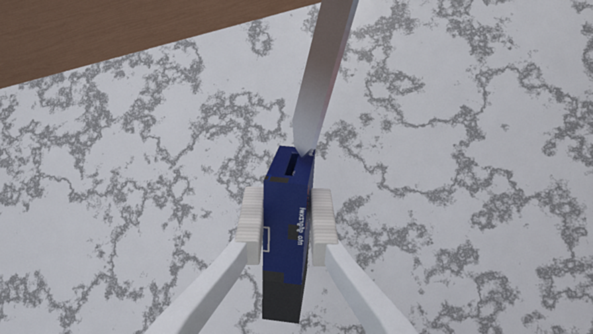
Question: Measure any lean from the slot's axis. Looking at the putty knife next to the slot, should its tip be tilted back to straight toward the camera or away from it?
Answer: Its tip should be tilted back toward the camera.
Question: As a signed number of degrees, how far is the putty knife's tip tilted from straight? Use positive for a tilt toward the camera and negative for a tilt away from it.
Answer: -8°
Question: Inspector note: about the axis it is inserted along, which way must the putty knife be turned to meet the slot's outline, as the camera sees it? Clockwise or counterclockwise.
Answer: clockwise
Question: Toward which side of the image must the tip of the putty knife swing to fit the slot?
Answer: Right
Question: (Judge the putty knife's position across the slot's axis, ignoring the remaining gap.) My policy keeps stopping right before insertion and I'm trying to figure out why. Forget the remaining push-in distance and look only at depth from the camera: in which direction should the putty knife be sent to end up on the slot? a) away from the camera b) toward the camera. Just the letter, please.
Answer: b
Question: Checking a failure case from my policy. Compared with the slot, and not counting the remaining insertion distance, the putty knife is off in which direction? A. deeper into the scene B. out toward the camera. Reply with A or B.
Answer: A
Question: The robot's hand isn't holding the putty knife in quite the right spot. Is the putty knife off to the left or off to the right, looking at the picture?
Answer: It's off to the right.
